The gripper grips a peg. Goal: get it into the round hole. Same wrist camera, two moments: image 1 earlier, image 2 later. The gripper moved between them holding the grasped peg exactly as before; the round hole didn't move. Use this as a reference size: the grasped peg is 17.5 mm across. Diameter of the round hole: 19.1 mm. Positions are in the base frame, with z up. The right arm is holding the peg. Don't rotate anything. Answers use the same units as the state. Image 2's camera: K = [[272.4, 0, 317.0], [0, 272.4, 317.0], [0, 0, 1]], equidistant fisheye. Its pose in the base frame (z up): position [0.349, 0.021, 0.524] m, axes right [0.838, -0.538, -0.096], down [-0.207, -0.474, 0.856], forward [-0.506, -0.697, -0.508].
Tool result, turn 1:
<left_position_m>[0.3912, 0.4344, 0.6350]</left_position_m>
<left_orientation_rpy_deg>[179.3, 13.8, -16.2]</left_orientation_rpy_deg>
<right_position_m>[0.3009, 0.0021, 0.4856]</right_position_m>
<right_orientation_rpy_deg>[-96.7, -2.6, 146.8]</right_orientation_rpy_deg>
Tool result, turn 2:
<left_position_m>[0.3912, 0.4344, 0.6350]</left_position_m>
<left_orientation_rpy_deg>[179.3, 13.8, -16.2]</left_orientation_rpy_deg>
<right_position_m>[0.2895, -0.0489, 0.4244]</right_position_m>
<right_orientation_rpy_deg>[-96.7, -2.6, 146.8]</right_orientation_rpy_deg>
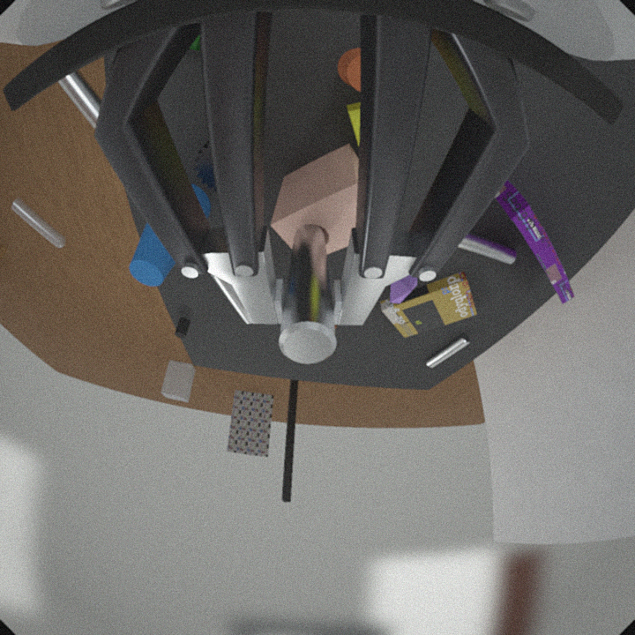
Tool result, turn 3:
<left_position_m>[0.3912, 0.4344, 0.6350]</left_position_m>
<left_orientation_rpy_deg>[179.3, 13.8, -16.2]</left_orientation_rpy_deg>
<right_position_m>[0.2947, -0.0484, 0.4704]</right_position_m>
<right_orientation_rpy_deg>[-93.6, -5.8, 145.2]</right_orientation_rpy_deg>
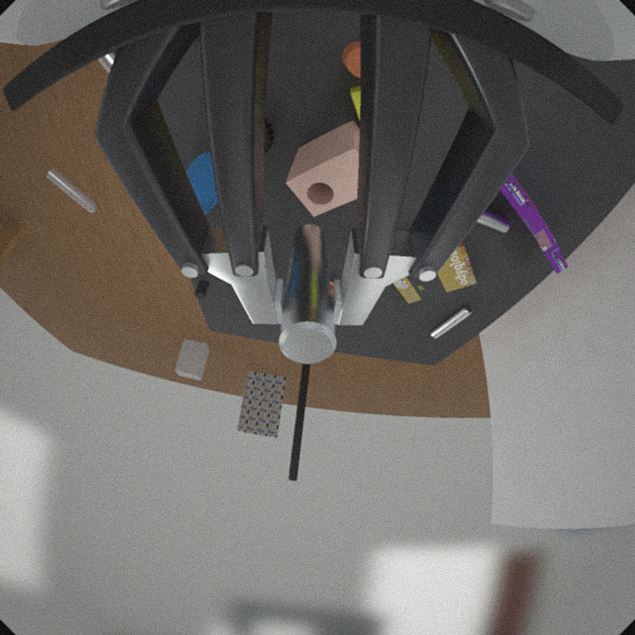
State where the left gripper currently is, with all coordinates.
[0.3912, 0.4344, 0.6350]
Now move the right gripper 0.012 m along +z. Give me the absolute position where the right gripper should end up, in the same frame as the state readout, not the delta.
[0.2947, -0.0484, 0.4824]
